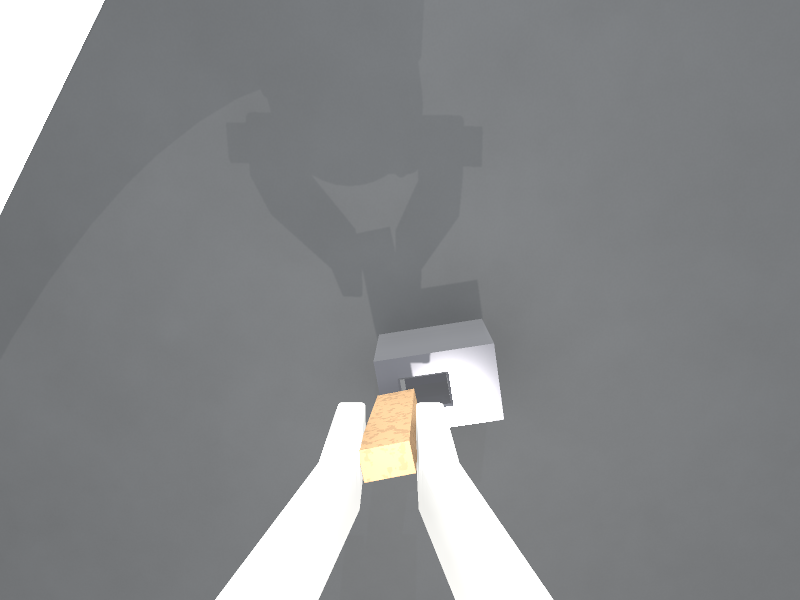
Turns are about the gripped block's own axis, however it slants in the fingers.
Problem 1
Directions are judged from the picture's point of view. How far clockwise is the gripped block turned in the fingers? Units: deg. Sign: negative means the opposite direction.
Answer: -12.1
